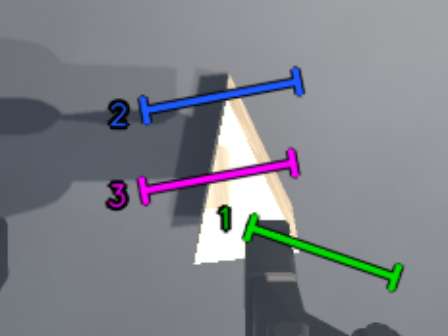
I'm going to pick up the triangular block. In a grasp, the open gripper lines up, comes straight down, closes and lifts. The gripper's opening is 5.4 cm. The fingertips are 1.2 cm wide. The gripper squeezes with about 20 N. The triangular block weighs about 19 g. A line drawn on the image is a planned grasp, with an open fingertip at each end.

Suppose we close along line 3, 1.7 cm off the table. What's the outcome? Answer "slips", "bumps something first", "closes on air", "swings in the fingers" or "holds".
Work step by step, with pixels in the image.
Open fingertips: (143, 190) and (293, 163)
Way in: clear.
The fingers overlap it by 1.6 cm from their tips.
Width at the pads: 2.4 cm
Once gripped, the pads press on it about 20° from head-on.
Weight: about 19 g
Center of mass: (240, 184), 0.4 cm horizontally from the middle of where it's gripped
The pads can hold that.
Answer: holds
